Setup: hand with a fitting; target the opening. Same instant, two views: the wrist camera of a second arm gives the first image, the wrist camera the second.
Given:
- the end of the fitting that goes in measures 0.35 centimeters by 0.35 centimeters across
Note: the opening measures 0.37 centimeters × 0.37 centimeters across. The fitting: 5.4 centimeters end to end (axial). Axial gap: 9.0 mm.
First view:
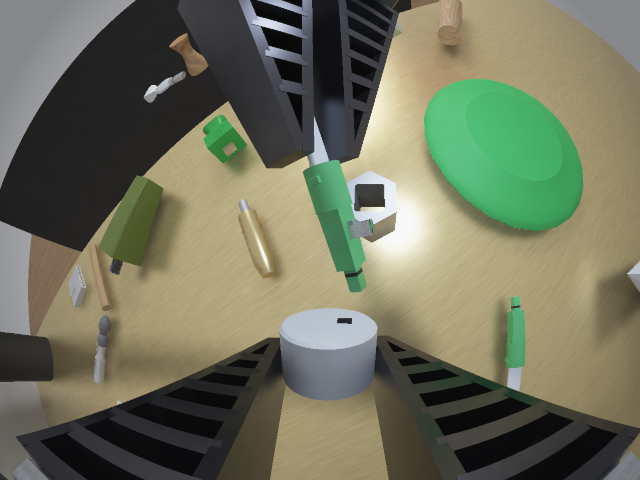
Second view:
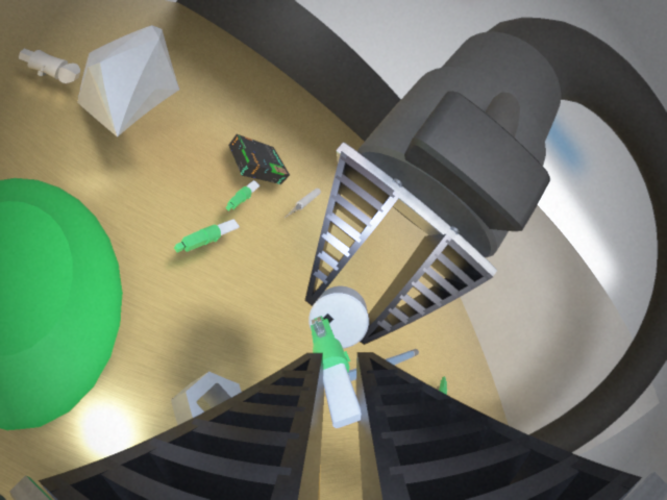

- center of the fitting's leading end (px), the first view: (358, 289)
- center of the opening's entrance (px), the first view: (344, 320)
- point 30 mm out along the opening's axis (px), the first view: (344, 209)
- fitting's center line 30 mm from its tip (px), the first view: (324, 178)
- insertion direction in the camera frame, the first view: [0.02, 1.00, 0.07]
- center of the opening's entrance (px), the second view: (327, 319)
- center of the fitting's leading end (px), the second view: (319, 319)
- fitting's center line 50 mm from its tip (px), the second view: (344, 409)
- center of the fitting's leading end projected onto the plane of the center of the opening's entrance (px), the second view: (322, 313)
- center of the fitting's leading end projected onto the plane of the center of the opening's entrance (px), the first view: (358, 321)

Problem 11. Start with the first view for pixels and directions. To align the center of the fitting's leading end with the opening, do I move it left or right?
left

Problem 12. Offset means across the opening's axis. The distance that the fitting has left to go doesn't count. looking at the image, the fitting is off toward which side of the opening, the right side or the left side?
the right side

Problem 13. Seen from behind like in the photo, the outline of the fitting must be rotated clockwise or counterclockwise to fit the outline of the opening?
counterclockwise

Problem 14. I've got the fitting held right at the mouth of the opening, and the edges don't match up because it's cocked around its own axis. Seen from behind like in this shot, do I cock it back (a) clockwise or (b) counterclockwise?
b

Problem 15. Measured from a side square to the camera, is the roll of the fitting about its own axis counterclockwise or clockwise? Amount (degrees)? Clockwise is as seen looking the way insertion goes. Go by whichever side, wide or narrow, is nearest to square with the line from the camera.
Can't tell exactly from this view: probably between 53° clockwise and 17° clockwise. A closer look or another angle would help.

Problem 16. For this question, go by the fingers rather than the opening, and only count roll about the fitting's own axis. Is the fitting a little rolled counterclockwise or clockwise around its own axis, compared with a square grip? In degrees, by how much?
Can't tell exactly from this view: probably between 8° clockwise and 24° counterclockwise. A closer look or another angle would help.

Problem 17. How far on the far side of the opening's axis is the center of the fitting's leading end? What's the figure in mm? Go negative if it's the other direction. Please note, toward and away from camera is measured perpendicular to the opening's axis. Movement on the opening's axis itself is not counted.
0

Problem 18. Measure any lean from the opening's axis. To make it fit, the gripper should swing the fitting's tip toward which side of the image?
Left

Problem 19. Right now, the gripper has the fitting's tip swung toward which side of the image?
Right

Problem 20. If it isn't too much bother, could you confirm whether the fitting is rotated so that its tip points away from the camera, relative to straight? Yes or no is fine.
Yes

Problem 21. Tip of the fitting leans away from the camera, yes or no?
Yes

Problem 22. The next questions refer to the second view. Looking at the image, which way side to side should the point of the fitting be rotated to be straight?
Right
